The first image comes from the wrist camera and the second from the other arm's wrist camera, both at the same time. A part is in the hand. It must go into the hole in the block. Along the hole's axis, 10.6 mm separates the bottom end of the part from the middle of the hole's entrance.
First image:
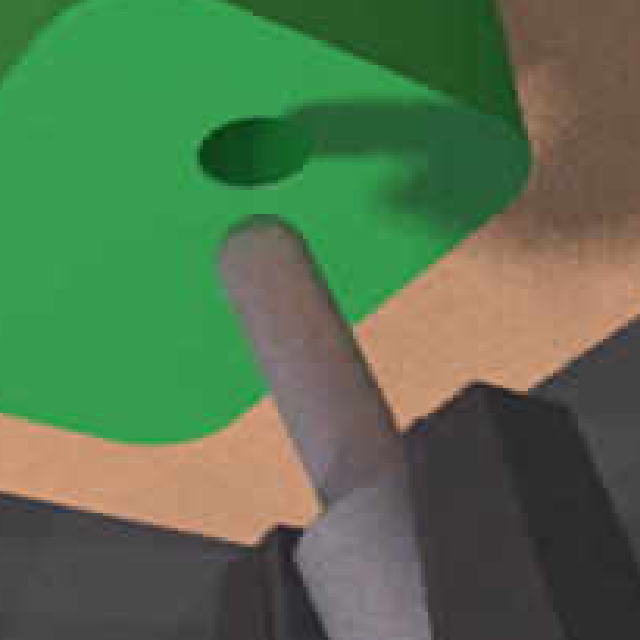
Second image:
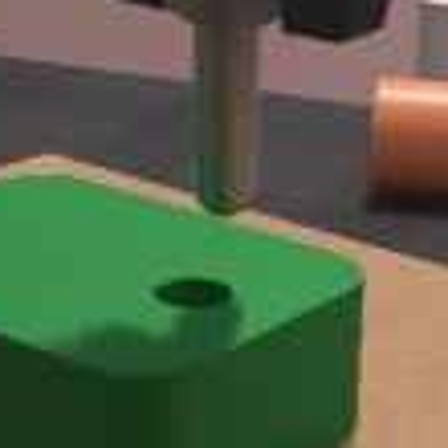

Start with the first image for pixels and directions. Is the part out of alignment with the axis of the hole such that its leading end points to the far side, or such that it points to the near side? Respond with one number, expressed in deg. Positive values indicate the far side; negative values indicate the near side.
1.1
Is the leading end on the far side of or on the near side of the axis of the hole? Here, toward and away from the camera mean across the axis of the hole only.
near side
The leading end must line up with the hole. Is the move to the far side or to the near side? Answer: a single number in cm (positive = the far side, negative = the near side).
0.4
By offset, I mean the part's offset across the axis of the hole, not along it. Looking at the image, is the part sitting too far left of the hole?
Yes
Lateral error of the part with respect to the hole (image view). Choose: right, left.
Left
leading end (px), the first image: (246, 227)
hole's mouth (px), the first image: (255, 155)
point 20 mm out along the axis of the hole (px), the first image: (275, 346)
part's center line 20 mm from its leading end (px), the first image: (338, 420)
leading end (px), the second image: (223, 210)
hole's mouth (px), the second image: (193, 292)
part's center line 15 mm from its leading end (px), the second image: (225, 107)
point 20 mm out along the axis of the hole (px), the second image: (192, 140)
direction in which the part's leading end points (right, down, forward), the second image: [-0.08, 0.72, 0.69]
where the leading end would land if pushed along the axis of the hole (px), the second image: (223, 288)
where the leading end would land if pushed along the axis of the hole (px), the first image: (237, 129)
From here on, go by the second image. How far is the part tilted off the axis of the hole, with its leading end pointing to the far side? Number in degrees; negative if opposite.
16.3
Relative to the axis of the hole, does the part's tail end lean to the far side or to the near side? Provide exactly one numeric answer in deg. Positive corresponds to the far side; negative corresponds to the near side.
-16.3
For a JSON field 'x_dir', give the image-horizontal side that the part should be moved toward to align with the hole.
left
